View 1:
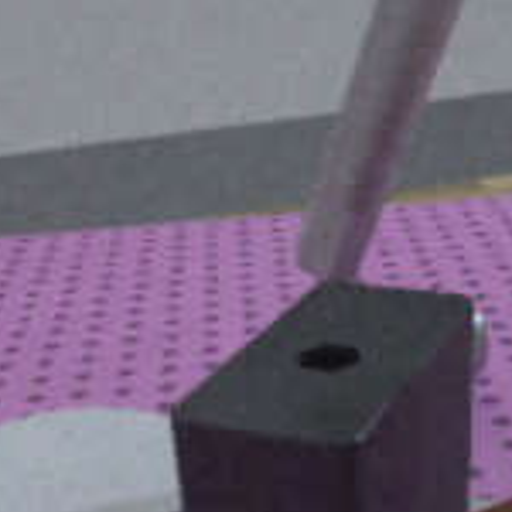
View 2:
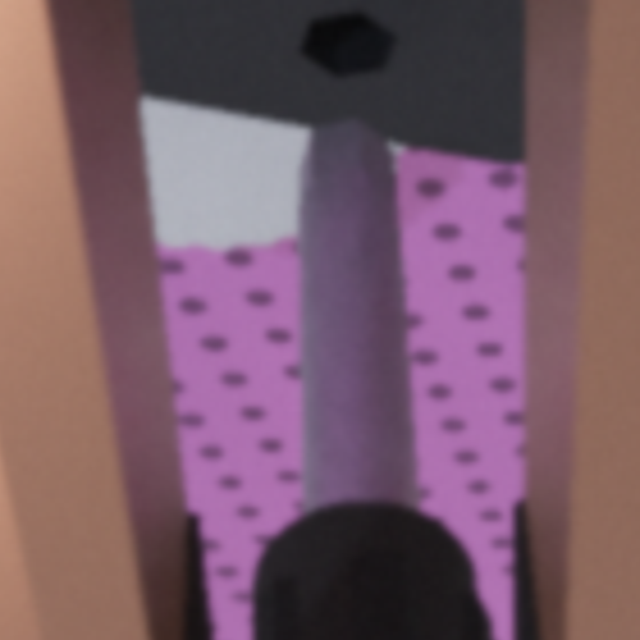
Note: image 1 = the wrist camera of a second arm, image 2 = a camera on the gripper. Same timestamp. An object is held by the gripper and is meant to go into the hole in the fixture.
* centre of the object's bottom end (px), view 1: (323, 267)
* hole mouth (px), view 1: (328, 357)
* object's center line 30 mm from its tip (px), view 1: (402, 48)
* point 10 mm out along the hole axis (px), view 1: (325, 291)
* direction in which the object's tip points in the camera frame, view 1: [-0.29, 0.75, 0.59]
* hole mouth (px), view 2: (348, 44)
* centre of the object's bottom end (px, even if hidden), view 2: (346, 158)
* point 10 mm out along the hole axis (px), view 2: (347, 128)
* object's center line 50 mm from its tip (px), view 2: (360, 481)
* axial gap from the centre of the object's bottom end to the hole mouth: 13 mm
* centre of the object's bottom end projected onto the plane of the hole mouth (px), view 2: (347, 46)
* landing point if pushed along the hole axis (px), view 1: (327, 357)
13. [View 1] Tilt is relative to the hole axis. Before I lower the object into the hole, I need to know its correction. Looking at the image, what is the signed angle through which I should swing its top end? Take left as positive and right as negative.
21°
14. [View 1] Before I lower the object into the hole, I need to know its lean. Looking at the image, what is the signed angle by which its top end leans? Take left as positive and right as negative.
-21°
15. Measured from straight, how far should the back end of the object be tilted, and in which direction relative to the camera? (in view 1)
6°, away from the camera
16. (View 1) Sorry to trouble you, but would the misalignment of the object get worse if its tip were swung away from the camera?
Yes
